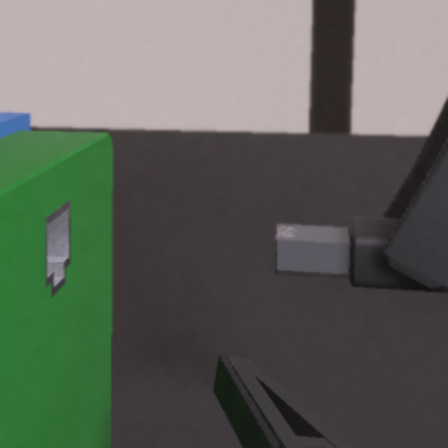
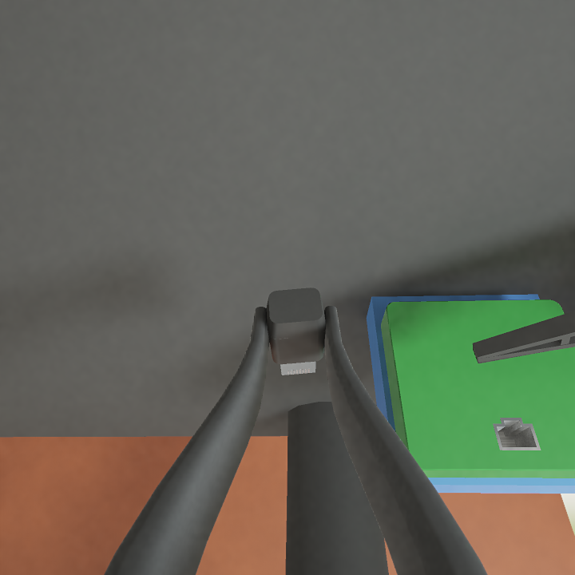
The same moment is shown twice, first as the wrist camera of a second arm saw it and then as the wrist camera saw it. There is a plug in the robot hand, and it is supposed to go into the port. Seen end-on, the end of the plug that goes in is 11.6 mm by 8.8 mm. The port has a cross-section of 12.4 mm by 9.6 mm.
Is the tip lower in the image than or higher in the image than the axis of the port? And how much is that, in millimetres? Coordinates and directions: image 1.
Higher, 1.4 mm
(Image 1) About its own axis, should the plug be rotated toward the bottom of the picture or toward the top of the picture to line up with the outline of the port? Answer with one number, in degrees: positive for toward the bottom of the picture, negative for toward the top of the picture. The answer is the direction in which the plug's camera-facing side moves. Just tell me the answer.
-5
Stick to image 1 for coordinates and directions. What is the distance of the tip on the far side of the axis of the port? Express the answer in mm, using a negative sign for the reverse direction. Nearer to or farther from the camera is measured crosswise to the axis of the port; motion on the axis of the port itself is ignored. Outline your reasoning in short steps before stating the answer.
Image 1: tip at (276, 246), port at (58, 241)
Image 2: tip at (297, 365), port at (516, 436)
Let g be the gap along the axis, d the offset away from image 1's camera, and s the offset downward in image 1
s ≈ -1.4 mm
In image 1 it looks 46.9 mm out along the axis: 0.97 g + 0.24 d = 46.9
In image 2 it looks -43.3 mm out along the axis: 0.48 g - 0.68 d + 0.55 s = -43.3
Solving: g = 28.0 mm, d = 82.3 mm
So: 82.3
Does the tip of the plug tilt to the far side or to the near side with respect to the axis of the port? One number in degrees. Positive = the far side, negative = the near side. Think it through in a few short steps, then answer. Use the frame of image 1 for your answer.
If it were straight, the plug would be seen about 89° from end-on
It's seen about 89° from end-on
Its tail end leans 89 - 89 = 0°
So: 0
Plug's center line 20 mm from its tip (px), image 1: (375, 251)
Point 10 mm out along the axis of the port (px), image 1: (128, 246)
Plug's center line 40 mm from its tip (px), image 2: (295, 305)
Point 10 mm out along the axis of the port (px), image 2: (528, 429)
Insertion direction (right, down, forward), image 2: [0.05, 0.56, 0.83]
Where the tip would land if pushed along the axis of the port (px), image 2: (298, 392)
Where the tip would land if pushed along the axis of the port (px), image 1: (146, 239)
